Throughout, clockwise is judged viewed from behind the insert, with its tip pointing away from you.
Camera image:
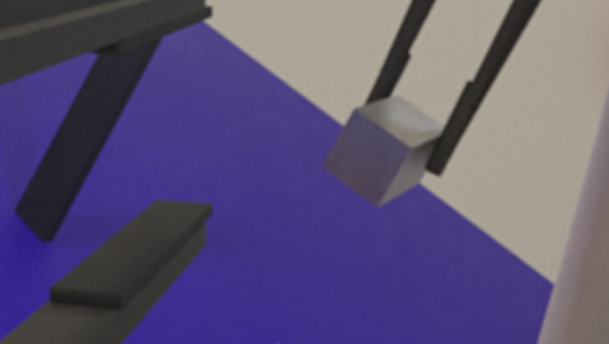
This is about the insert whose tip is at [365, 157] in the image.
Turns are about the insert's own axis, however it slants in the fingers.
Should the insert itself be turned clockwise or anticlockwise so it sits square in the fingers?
clockwise
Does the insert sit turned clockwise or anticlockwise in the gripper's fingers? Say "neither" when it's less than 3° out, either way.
anticlockwise
